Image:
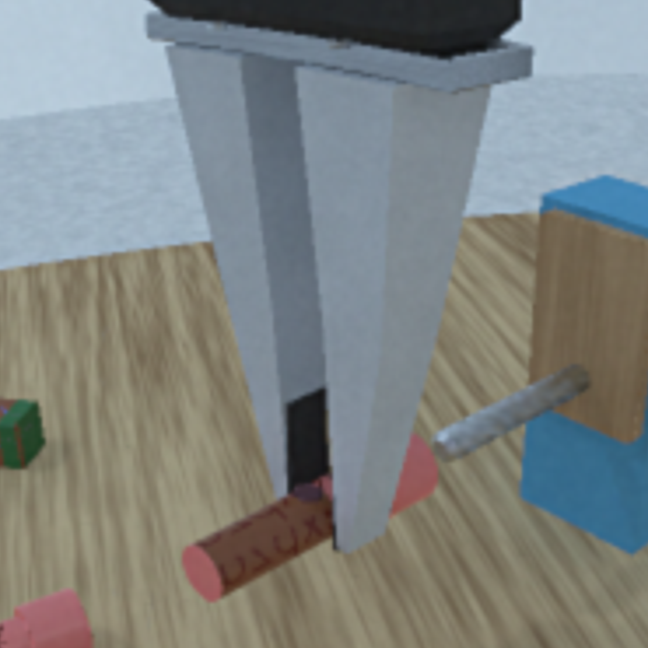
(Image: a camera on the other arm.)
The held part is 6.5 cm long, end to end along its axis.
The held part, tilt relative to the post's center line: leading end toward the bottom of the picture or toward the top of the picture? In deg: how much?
0°
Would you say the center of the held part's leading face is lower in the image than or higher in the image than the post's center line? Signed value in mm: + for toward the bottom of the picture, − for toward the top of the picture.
-0.3
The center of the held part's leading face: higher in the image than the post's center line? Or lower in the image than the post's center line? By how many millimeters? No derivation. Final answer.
0.3 mm higher
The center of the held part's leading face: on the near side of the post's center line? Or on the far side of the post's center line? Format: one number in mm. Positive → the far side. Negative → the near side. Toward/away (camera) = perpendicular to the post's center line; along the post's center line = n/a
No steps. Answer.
-1.9
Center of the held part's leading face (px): (411, 463)
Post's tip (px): (440, 449)
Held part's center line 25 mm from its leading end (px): (336, 502)
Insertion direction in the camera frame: [0.73, -0.43, 0.53]
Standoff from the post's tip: 11.8 mm
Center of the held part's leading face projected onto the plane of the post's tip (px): (443, 446)
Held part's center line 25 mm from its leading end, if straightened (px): (336, 502)
